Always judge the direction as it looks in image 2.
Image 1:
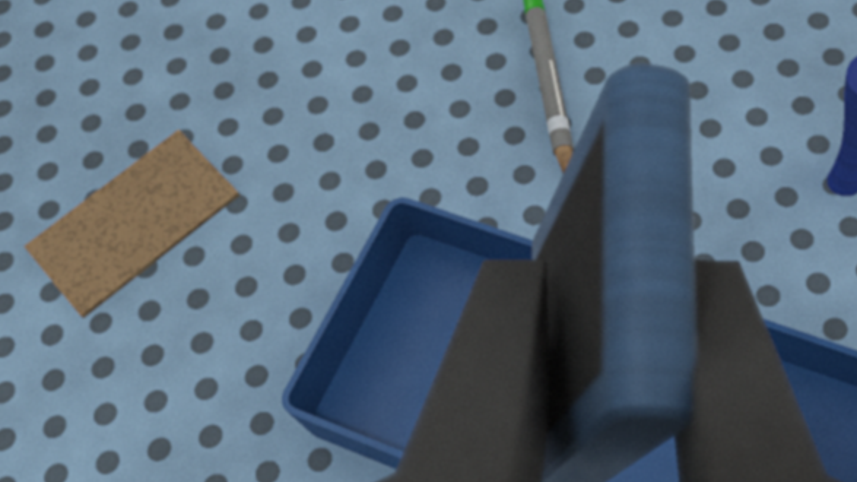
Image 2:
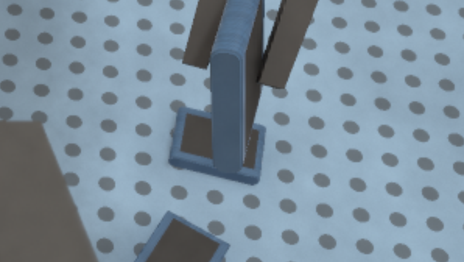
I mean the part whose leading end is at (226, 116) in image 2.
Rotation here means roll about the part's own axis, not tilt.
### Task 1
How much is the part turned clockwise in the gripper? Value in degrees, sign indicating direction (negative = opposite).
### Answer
-14.6
